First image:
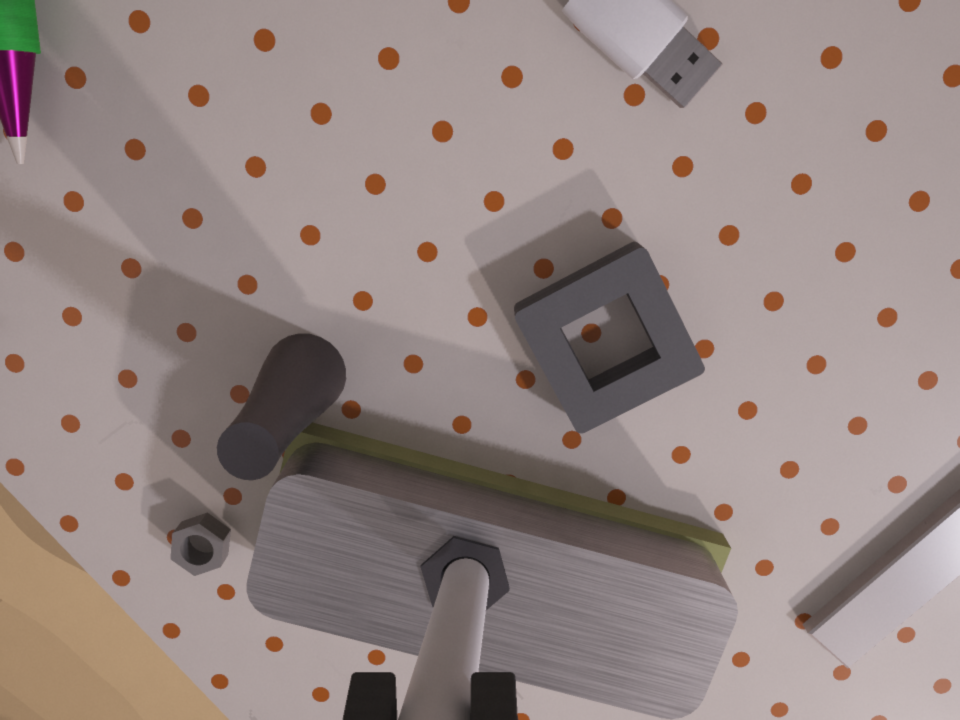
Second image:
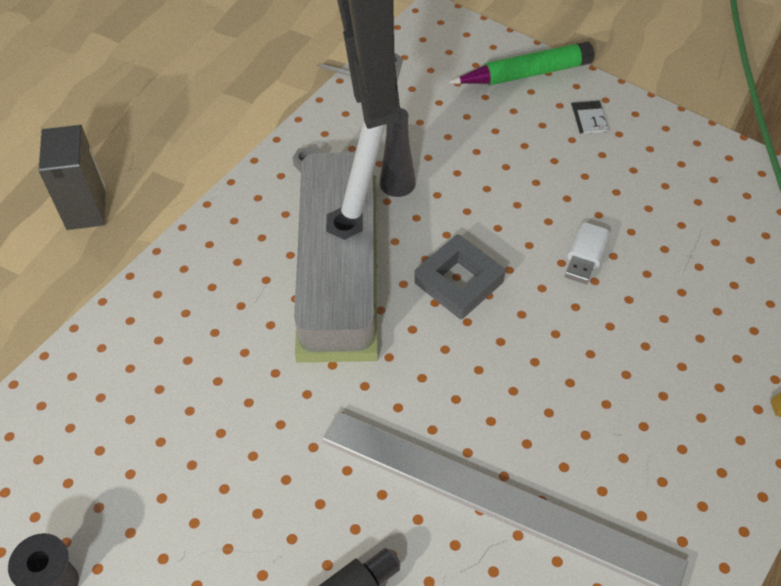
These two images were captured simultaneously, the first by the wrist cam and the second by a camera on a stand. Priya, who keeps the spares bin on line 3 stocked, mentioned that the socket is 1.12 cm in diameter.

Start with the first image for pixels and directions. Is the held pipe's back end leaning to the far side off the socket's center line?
no
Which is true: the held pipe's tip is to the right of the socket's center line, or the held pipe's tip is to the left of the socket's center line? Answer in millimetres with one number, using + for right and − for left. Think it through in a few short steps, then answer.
Tip at (465, 581), socket at (465, 578)
Gap along the axis ≈ 7.5 mm
Pushed straight in, it lands at (466, 564)
Its miss has a component of 0.8 px right
Scale that way ≈ 4.46 px/mm
Offset = 0.8 / 4.46 = 0.2 mm
=> 0.2
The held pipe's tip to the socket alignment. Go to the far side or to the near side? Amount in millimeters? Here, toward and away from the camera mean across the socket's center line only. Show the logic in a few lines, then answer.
The first image: tip at (465, 581), socket at (465, 578)
The second image: tip at (351, 211), socket at (344, 221)
Let g be the gap along the axis, d the offset away from the first image's camera, and s the offset to the right in the first image
s ≈ 0.2 mm
In the first image it looks 0.5 mm out along the axis: 0.5 g + 0.87 d = 0.5
In the second image it looks 5.0 mm out along the axis: 0.62 g - 0.12 d - 0.77 s = 5.0
Solving: g = 7.6 mm, d = -3.8 mm
=> far side, 3.8 mm
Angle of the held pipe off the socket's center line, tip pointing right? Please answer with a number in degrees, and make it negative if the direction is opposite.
3
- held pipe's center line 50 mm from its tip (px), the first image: (446, 670)
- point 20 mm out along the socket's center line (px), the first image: (462, 629)
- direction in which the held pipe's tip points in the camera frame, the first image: [0.04, -0.02, 1.00]
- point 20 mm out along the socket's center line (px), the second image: (342, 195)
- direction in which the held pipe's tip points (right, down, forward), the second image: [-0.22, 0.63, 0.75]
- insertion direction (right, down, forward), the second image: [0.01, 0.56, 0.83]
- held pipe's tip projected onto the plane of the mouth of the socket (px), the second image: (352, 220)
